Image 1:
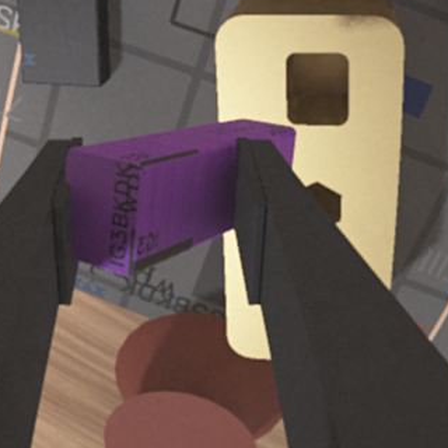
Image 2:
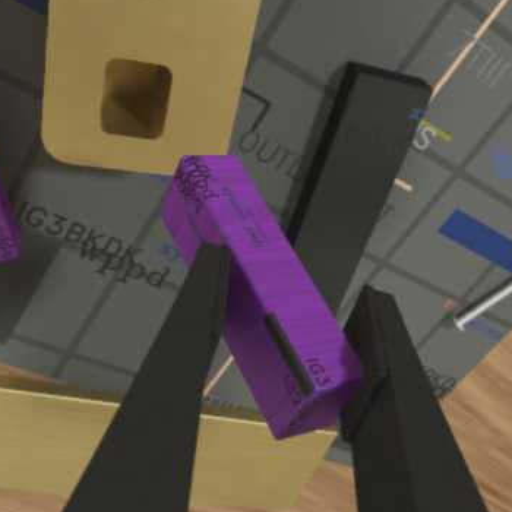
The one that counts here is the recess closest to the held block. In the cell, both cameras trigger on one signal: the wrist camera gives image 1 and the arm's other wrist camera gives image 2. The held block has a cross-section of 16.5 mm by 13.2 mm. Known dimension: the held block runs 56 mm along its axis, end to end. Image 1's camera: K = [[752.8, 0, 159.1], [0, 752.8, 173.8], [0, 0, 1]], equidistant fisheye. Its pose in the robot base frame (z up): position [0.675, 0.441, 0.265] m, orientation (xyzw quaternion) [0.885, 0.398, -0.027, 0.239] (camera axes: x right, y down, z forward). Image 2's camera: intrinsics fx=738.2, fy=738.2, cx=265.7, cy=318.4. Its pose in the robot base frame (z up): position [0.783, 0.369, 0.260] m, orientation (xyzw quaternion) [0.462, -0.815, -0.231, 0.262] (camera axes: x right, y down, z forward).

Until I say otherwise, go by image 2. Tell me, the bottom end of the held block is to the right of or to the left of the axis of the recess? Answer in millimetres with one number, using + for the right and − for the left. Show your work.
Tip at [197, 184], recess at [135, 100]
Gap along the axis ≈ 44.6 mm
Pushed straight in, it lands at [172, 99]
Its miss has a component of 35.8 px to the right
Scale that way ≈ 4.0 px/mm
Offset = 35.8 / 4.0 = 9.0 mm
So: 9.0
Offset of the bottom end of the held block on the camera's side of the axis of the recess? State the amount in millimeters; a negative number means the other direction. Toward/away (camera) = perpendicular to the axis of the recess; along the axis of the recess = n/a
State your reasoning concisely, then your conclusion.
Image 2: tip at [197, 184], recess at [135, 100]
Image 1: tip at [263, 161], recess at [317, 89]
Let g be the gap along the axis, d the offset away from image 2's camera, and s the offset to the right in image 2
s ≈ 8.9 mm
In image 2 it looks 18.4 mm out along the axis: 0.38 g + 0.92 d - 0.06 s = 18.4
In image 1 it looks 16.1 mm out along the axis: 0.3 g - 0.83 d + 0.47 s = 16.1
Solving: g = 45.1 mm, d = 1.9 mm
So: -1.9
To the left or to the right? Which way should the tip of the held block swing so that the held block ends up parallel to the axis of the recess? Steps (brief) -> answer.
Tip at [197, 184]
50 mm back along its center line: [307, 382]
If it were straight, that would be at [243, 340]
The difference has a component of 57.6 px to the right
At about 6.04 px/mm, that's 57.6 / 6.04 = 9.5 mm
Its rear end leans asin(9.5 / 50) = 11° that way, so its tip points to the left
So: right
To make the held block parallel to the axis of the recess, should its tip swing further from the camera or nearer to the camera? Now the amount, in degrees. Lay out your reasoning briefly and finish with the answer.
Tip at [197, 184]
50 mm back along its center line: [307, 382]
If it were straight, that would be at [243, 340]
The difference has a component of 73.3 px further from the camera
At about 4.36 px/mm, that's 73.3 / 4.36 = 16.8 mm
Its rear end leans asin(16.8 / 50) = 20° that way, so its tip points nearer to the camera
So: further, 20°
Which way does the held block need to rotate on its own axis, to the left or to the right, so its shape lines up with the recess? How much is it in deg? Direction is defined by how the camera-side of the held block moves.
left, 4°
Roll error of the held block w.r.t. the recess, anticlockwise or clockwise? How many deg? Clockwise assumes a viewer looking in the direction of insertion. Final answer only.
clockwise, 4°
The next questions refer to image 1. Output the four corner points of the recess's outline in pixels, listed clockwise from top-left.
[285, 52], [349, 52], [348, 126], [286, 125]
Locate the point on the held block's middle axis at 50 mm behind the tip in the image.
[122, 204]
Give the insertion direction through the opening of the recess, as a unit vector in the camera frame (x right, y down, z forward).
[0.24, -0.40, 0.88]
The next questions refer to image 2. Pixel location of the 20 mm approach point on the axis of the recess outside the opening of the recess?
[142, 134]
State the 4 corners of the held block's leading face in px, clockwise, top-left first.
[181, 154], [238, 154], [212, 212], [157, 214]
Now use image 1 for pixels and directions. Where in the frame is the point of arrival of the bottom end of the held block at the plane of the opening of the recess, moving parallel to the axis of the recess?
[282, 94]
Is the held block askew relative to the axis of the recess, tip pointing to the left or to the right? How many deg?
right, 20°
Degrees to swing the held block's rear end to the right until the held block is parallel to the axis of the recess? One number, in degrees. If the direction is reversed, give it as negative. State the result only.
20
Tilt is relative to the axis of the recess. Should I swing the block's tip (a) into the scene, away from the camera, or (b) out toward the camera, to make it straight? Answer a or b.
b
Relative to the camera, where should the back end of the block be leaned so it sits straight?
Away from the camera
